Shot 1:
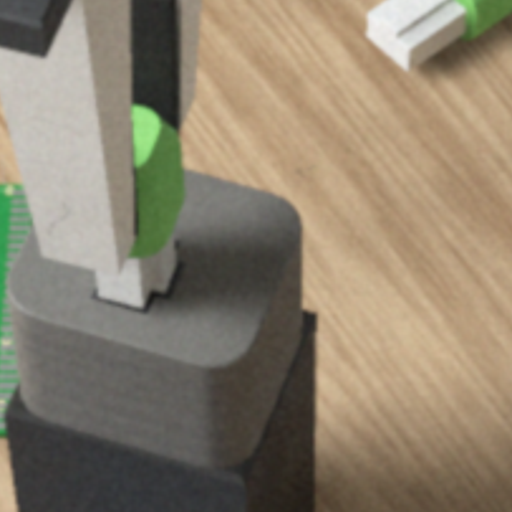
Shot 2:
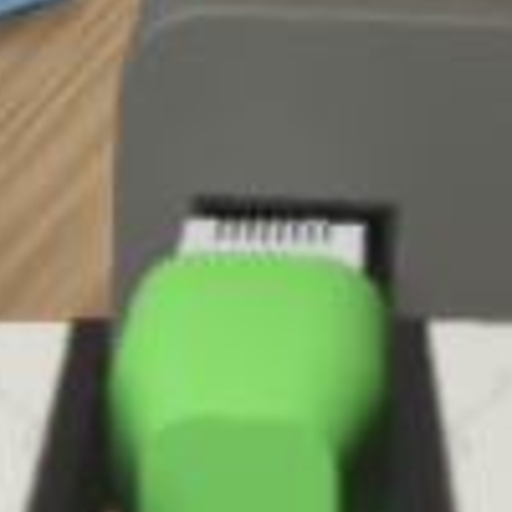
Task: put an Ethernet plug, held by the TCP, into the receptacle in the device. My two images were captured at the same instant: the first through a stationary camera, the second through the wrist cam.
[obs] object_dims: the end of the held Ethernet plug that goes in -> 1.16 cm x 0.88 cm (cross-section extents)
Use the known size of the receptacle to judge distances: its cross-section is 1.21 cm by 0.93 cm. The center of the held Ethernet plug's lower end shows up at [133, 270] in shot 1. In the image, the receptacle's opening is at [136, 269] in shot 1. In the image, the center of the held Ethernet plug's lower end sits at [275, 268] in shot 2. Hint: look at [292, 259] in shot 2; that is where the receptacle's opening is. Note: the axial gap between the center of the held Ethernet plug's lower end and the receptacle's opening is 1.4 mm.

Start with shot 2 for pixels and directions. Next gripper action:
Tilt the Ethernet plug's tail end 2.2 deg right, pivoting on its tip. Roll it 2.2 deg clockwise, as seen from its tail end. Move the Ethernet plug 1.1 mm right. Then guide it straight in.
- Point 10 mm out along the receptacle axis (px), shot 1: [133, 228]
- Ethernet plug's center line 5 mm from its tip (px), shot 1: [131, 251]
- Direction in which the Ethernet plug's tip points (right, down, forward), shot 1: [-0.02, 0.56, 0.83]
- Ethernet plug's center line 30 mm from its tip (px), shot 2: [241, 473]
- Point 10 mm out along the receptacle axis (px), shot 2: [290, 317]
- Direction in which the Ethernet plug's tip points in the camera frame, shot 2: [0.09, -0.21, 0.97]
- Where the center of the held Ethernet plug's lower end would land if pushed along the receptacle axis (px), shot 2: [275, 260]
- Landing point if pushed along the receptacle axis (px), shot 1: [134, 276]
